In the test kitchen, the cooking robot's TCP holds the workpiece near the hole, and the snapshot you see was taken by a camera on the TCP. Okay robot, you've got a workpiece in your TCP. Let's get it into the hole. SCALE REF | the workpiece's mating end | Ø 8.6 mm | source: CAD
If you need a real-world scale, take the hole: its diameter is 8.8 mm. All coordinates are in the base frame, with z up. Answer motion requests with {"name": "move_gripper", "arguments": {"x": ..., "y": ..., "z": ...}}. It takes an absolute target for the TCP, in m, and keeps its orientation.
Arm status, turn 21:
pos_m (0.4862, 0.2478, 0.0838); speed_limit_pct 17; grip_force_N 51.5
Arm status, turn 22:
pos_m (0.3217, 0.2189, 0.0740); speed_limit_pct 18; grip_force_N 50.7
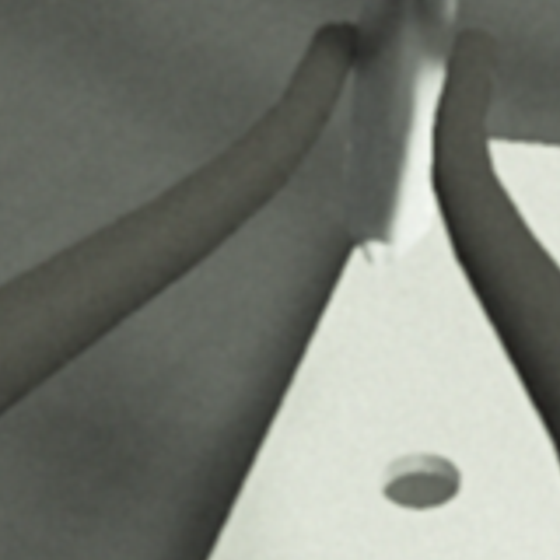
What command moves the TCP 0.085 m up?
{"name": "move_gripper", "arguments": {"x": 0.3217, "y": 0.2189, "z": 0.1590}}
